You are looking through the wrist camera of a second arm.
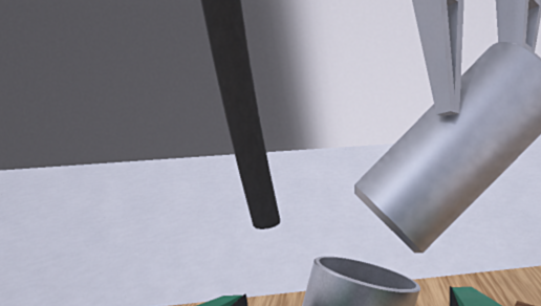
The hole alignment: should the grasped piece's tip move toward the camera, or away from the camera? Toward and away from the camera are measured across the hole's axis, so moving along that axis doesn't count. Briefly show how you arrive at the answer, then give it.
Leading end at [384, 223], hole at [368, 272]
Gap along the axis ≈ 16.1 mm
Pushed straight in, it lands at [371, 270]
Its miss has a component of 2.8 px away from the camera
Scale that way ≈ 0.57 px/mm
Offset = 2.8 / 0.57 = 4.9 mm
Answer: Toward

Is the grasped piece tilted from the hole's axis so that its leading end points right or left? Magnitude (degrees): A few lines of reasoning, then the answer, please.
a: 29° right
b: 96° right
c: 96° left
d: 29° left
Leading end at [384, 223]
50 mm back along its center line: [492, 114]
If it were straight, that would be at [427, 71]
The difference has a component of 75.1 px right
At about 3.1 px/mm, that's 75.1 / 3.1 = 24.2 mm
Its back end leans asin(24.2 / 50) = 29° that way, so its leading end points left
Answer: d

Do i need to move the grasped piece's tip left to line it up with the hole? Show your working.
Leading end at [384, 223], hole at [368, 272]
Gap along the axis ≈ 16.1 mm
Pushed straight in, it lands at [371, 270]
Its miss has a component of 2.6 px right
Scale that way ≈ 3.05 px/mm
Offset = 2.6 / 3.05 = 0.9 mm
Answer: Yes

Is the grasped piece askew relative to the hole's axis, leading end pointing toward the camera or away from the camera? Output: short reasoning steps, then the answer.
If it were straight, the grasped piece would be seen about 87° from end-on
It's seen about 90° from end-on
Its back end leans 90 - 87 = 3° away from the camera, so its leading end points toward the camera
Answer: Toward

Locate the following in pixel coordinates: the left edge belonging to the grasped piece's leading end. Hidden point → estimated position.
[354, 193]

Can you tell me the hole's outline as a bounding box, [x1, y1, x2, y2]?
[319, 257, 416, 289]

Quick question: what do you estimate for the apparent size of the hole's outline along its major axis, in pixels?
100 px

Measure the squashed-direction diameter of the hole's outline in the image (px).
19 px

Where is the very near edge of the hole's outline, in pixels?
[365, 282]
